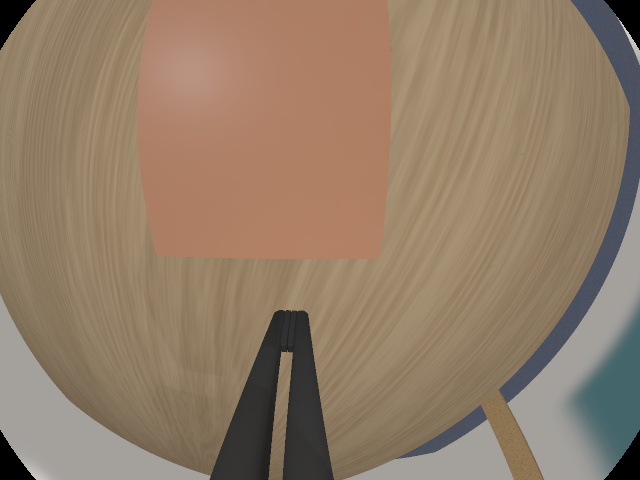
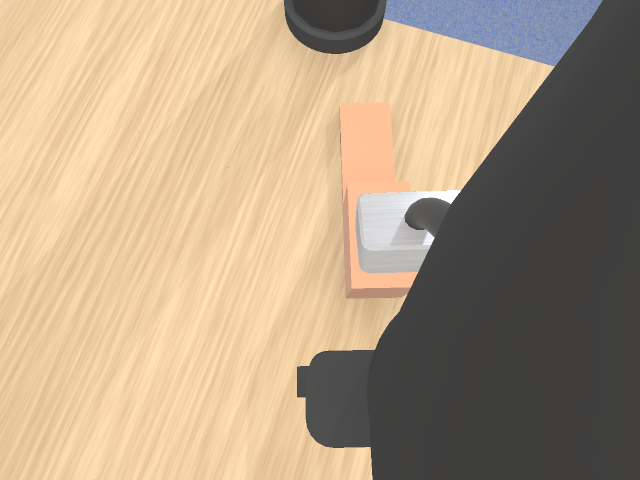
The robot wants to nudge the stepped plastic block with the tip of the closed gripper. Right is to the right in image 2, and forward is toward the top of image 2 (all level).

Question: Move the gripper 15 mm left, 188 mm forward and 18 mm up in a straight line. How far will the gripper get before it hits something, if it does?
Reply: About 43 mm
